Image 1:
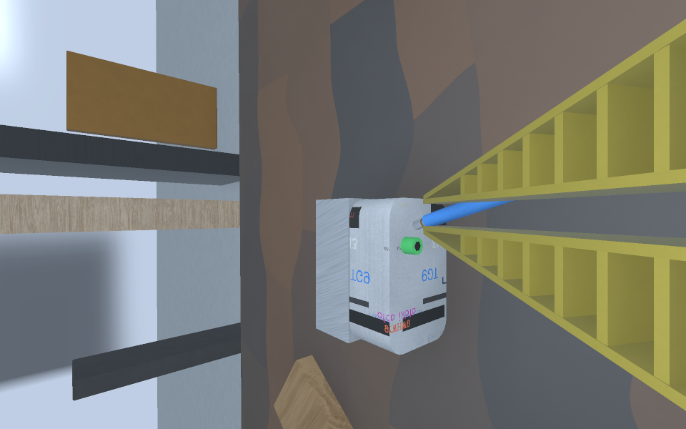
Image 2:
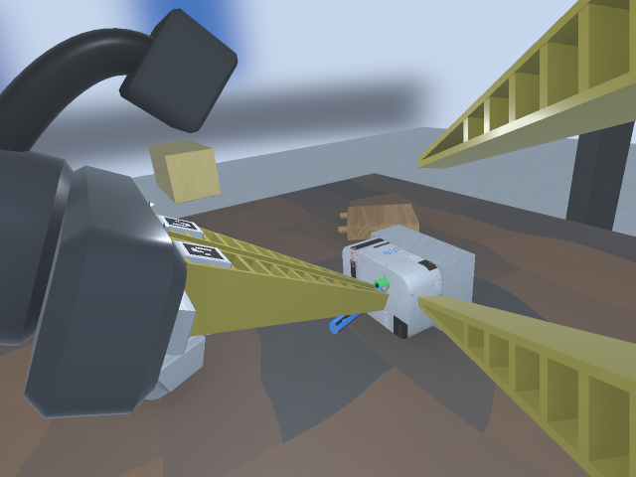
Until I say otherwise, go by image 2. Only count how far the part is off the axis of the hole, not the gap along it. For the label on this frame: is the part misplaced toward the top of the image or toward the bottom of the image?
Bottom
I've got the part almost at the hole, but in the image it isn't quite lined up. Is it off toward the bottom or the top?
bottom
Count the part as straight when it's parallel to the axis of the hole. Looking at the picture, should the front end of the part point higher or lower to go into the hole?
lower
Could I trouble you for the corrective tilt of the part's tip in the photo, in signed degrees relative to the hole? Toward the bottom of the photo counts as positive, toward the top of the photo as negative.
+11.2°
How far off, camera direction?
9 mm too close to the camera.
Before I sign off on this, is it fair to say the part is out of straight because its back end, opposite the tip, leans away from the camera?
No
